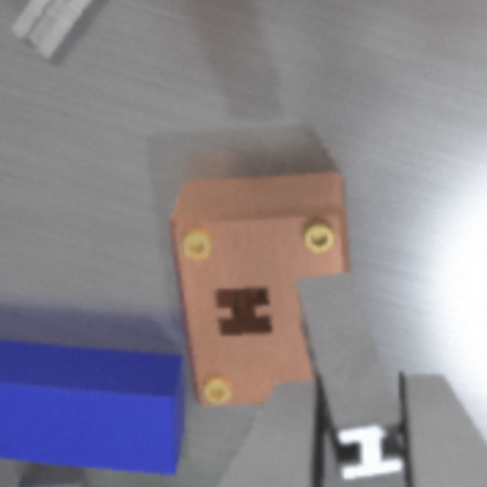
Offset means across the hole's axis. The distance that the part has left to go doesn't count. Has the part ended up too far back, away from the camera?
No
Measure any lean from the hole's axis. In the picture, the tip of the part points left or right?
left
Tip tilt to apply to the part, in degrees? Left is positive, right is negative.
-8°
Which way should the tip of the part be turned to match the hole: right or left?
Right
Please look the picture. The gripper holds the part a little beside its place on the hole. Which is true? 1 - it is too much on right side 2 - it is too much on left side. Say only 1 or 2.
1
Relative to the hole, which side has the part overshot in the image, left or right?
Right
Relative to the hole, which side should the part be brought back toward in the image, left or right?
Left
